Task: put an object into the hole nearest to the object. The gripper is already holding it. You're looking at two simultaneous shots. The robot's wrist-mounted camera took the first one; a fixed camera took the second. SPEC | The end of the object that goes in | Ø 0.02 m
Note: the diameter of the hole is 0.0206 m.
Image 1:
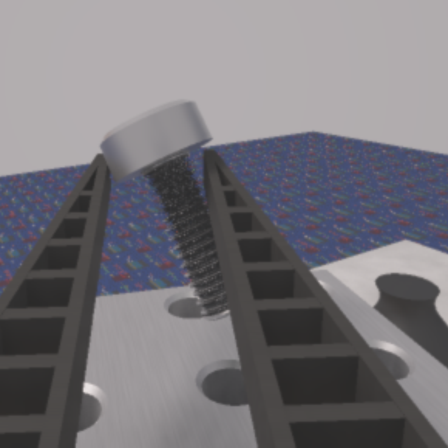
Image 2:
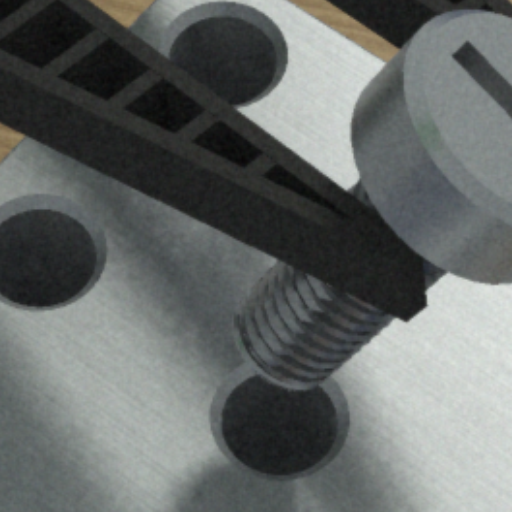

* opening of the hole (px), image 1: [231, 381]
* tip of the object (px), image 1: [230, 307]
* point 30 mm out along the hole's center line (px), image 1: [229, 294]
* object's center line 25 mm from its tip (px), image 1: [198, 236]
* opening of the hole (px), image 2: [279, 417]
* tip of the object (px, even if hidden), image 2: [281, 340]
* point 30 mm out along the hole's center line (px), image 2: [286, 332]
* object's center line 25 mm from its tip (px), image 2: [360, 265]
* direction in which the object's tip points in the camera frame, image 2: [-0.46, 0.42, 0.78]
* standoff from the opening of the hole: 26.0 mm
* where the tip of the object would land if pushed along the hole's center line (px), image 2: [275, 413]
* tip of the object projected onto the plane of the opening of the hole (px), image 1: [232, 383]

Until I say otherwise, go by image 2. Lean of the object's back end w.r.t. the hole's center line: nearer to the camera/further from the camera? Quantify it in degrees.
6 degrees further

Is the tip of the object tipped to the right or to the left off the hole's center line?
left

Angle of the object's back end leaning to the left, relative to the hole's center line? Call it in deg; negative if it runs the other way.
-28

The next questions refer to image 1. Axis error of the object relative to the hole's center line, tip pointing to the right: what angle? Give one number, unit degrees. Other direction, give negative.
+24

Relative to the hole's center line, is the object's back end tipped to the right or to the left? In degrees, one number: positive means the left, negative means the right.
+24
